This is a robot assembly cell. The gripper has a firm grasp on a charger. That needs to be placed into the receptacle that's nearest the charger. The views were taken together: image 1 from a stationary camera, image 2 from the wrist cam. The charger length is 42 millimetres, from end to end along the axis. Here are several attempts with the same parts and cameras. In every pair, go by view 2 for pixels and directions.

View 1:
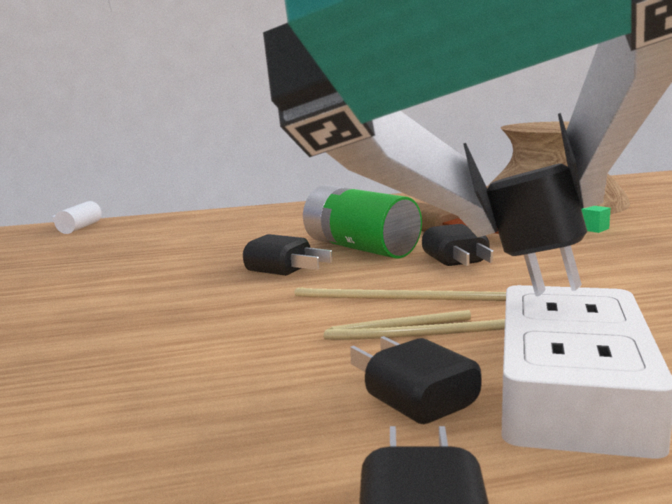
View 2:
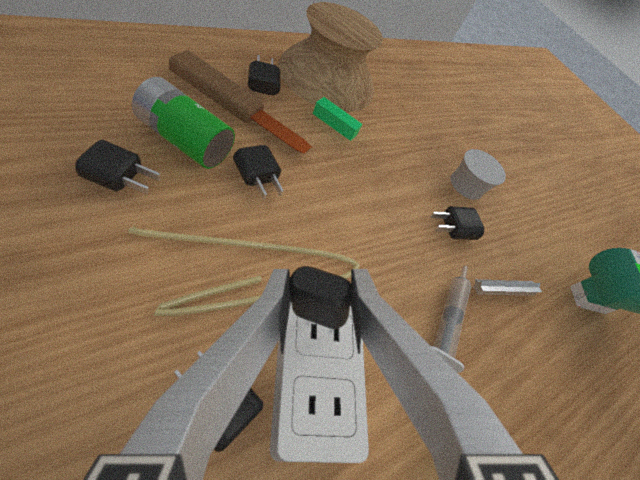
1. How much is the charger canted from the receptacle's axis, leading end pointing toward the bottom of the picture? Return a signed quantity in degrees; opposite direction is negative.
5.7
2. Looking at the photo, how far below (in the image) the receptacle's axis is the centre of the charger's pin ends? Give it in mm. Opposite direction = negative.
-2.5
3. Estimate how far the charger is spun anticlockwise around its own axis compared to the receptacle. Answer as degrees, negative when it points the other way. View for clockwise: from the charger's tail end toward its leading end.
-21.3
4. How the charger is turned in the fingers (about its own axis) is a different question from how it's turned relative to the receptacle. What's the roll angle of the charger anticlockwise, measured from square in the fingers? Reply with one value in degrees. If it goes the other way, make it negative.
-21.3
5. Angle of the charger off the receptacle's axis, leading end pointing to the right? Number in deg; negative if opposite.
16.9
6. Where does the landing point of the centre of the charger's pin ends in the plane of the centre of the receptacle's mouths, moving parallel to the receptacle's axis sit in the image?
(317, 327)
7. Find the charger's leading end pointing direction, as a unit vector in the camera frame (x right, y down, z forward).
[0.00, 0.62, 0.78]

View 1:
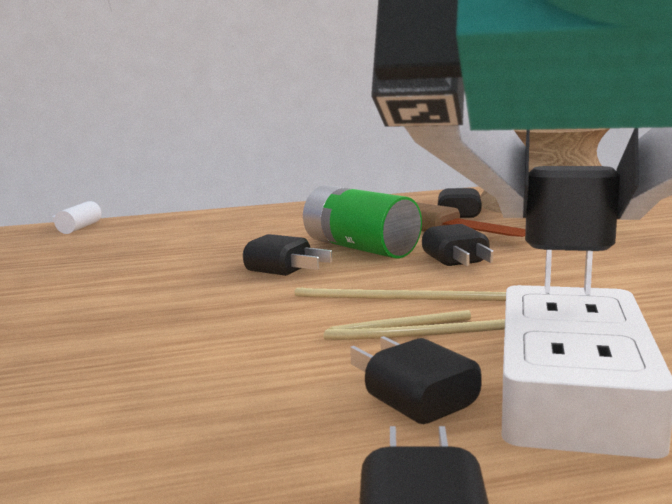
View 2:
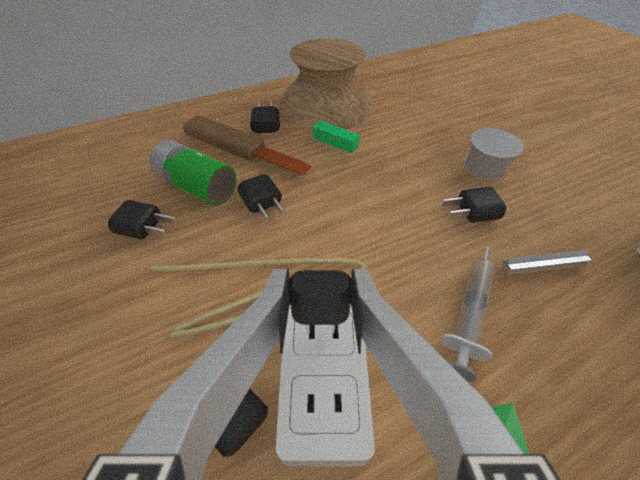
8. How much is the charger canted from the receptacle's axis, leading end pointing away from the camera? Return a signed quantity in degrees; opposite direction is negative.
-1.9
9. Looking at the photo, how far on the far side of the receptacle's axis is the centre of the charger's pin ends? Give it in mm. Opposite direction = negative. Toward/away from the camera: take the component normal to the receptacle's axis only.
-0.1
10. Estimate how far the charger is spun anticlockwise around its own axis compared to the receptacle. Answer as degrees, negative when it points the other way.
-0.4
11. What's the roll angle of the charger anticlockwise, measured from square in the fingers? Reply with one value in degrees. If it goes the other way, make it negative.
0.0
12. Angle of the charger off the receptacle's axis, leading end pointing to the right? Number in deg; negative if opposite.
0.0
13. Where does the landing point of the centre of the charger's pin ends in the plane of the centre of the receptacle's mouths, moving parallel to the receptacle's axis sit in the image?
(320, 331)
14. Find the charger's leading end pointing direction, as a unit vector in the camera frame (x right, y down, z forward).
[0.00, 0.66, 0.75]

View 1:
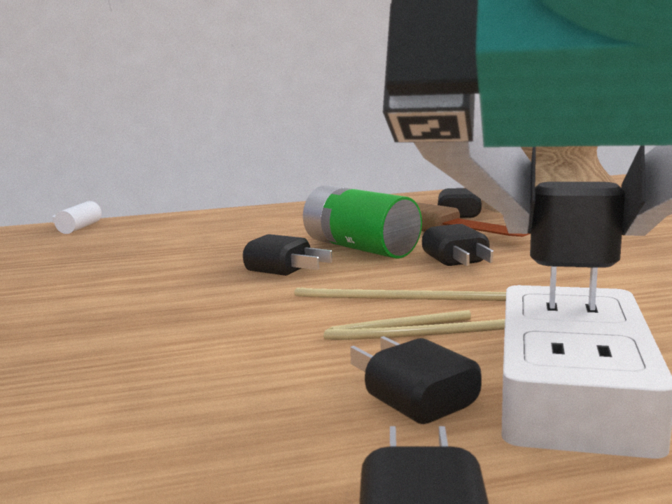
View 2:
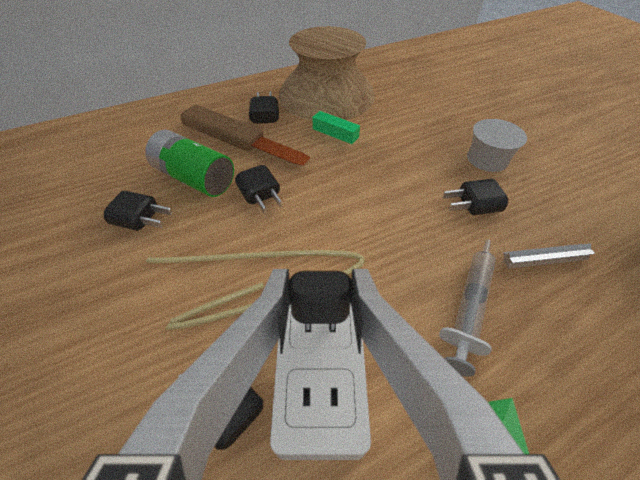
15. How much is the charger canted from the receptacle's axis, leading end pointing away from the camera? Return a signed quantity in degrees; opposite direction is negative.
0.0
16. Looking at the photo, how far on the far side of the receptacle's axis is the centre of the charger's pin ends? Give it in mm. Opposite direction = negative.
0.0
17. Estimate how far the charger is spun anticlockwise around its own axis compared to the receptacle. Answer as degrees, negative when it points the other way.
0.0
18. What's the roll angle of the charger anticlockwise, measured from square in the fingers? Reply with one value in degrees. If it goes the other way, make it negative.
0.0
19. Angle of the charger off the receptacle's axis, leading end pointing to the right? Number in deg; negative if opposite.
0.0
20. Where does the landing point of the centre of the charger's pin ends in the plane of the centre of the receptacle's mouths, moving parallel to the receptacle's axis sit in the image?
(320, 324)
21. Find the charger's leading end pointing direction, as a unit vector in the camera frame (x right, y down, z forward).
[0.00, 0.62, 0.78]

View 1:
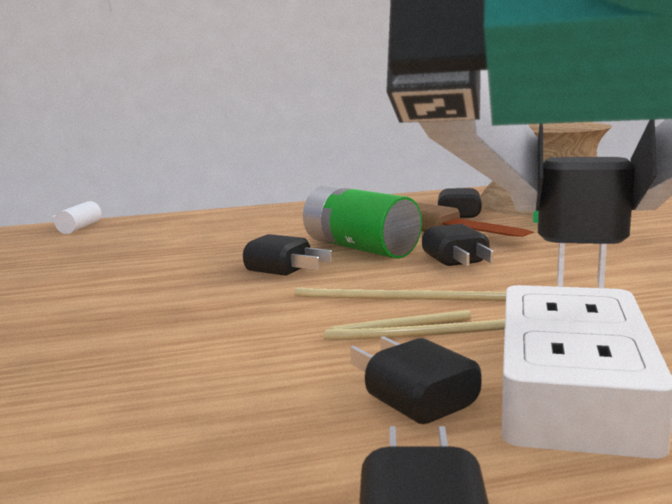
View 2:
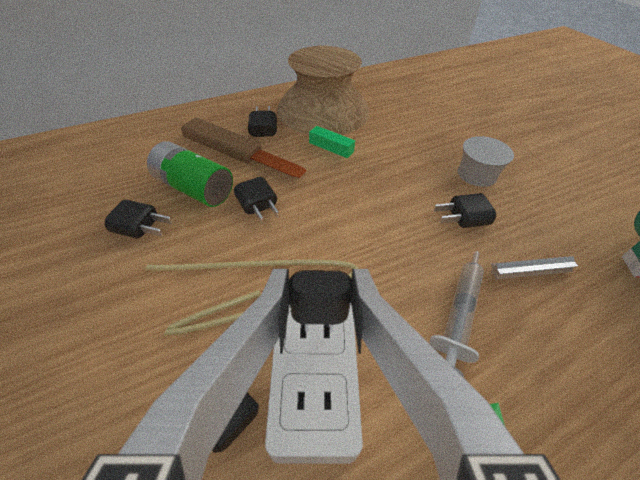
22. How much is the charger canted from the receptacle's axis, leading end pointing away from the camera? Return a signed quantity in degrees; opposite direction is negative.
0.0
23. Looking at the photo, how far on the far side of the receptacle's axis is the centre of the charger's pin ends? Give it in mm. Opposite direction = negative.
-1.3
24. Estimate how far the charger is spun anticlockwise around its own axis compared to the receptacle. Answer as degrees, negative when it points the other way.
0.0
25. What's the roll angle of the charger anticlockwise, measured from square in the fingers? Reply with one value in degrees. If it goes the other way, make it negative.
0.0
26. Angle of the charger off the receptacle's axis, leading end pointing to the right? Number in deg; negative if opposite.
0.0
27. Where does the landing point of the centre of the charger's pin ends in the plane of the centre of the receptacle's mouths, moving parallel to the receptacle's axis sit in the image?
(318, 333)
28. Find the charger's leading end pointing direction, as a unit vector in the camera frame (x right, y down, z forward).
[-0.02, 0.65, 0.76]

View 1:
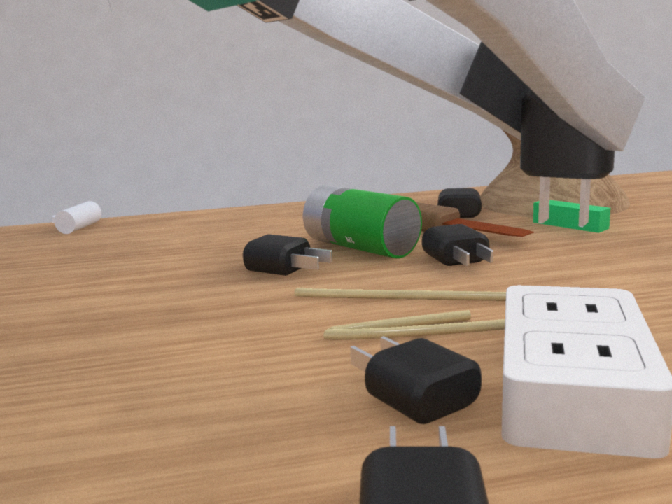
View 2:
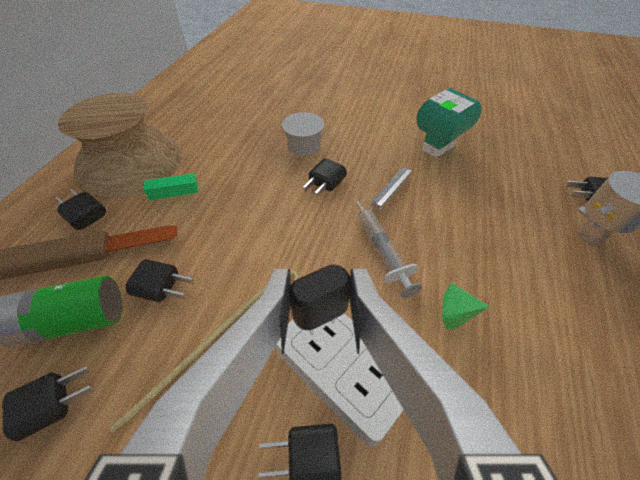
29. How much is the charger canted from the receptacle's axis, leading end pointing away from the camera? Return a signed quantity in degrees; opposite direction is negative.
0.0
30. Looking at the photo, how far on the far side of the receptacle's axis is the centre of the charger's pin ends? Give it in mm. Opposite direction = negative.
-4.7
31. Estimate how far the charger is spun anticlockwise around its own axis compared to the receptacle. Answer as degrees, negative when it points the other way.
-18.3
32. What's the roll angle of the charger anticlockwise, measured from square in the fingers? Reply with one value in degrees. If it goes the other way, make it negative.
28.1
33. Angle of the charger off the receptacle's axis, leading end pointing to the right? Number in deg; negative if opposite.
0.0
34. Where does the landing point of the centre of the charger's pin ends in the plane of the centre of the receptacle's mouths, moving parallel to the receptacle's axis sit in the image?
(320, 346)
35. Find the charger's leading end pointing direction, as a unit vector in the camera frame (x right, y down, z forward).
[0.00, 0.62, 0.78]

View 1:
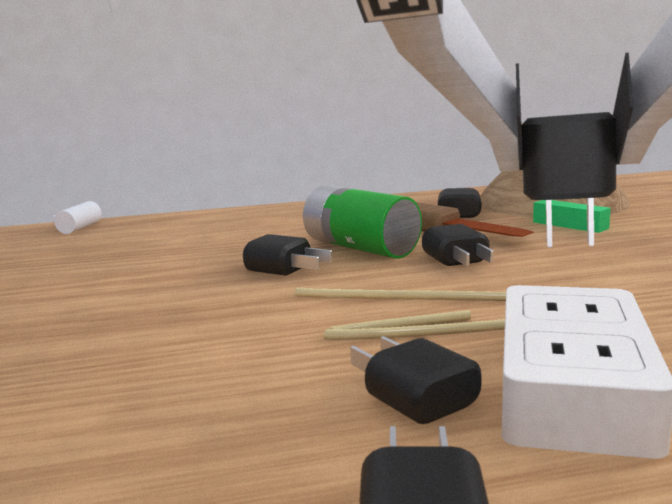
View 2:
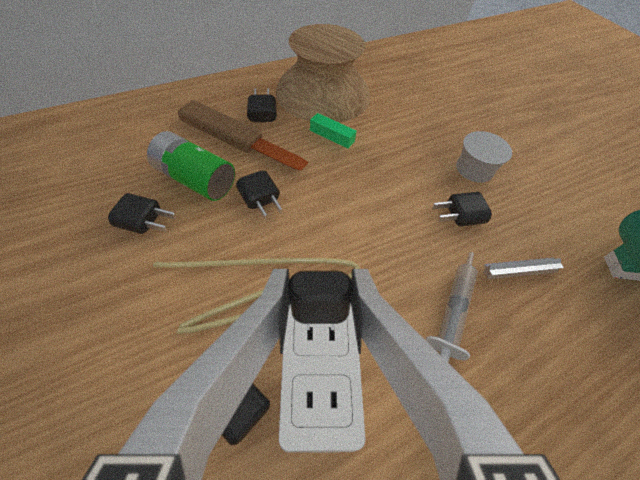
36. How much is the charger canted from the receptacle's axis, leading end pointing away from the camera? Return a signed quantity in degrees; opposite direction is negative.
-3.9
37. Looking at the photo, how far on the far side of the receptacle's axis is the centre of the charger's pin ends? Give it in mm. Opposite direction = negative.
-3.0
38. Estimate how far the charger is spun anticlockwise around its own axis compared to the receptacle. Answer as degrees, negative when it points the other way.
-0.7
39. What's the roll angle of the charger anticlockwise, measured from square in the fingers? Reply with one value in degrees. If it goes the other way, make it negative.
0.0
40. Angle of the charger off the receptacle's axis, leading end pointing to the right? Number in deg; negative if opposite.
4.1
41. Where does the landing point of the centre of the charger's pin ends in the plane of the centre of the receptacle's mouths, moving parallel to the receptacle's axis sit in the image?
(318, 338)
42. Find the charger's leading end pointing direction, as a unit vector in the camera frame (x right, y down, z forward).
[0.00, 0.62, 0.78]
